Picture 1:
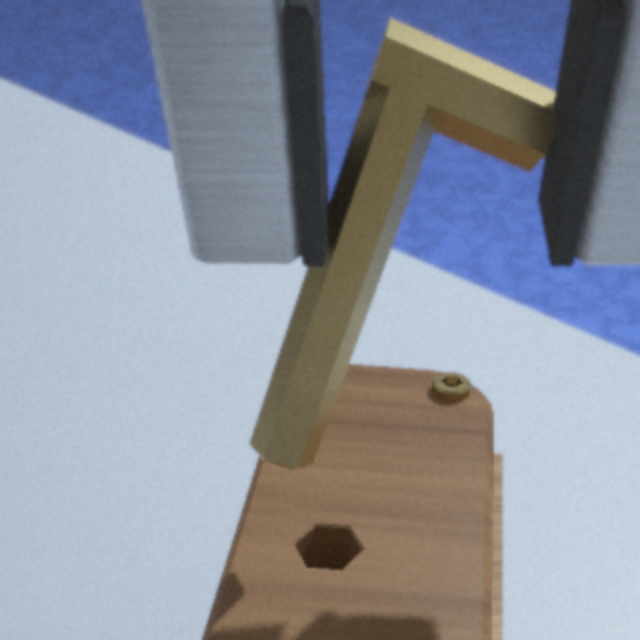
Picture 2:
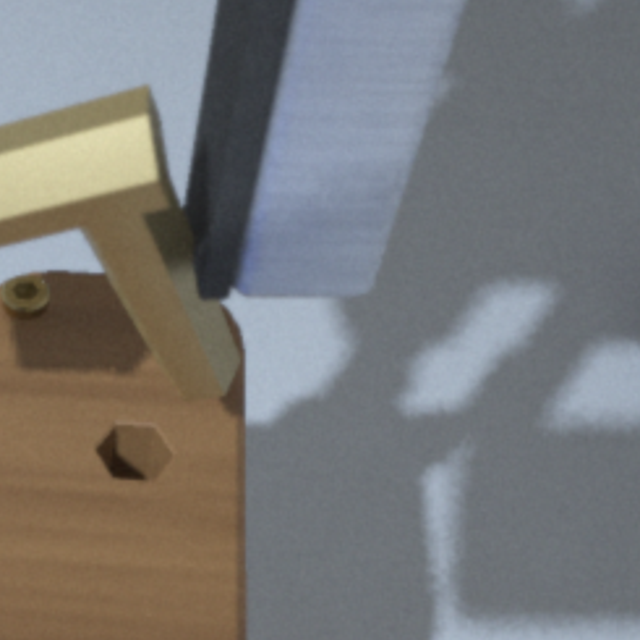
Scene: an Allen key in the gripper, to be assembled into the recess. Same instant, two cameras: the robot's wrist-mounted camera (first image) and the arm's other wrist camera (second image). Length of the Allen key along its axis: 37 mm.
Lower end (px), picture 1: (279, 457)
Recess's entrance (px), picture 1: (328, 545)
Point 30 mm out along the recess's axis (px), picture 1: (320, 273)
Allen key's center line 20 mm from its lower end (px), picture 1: (353, 246)
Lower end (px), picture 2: (203, 369)
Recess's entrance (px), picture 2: (134, 450)
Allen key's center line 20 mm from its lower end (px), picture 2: (153, 266)
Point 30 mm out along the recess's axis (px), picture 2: (184, 175)
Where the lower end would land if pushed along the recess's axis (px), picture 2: (182, 453)
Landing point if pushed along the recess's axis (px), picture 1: (286, 542)
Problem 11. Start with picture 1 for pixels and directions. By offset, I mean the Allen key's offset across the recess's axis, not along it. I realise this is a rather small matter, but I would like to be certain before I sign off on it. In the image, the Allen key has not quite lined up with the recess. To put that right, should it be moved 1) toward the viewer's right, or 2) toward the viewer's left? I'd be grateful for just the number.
1
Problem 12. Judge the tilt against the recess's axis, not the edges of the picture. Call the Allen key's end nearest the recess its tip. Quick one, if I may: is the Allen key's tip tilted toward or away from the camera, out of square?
Toward
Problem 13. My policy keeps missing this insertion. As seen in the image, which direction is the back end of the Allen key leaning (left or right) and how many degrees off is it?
Right, 21 degrees
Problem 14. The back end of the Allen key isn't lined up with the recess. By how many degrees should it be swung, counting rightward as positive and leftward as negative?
-21°
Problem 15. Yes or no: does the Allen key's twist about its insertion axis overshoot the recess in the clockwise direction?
No
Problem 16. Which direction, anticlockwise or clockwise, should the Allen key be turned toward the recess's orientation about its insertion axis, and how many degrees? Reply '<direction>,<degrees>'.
clockwise,6
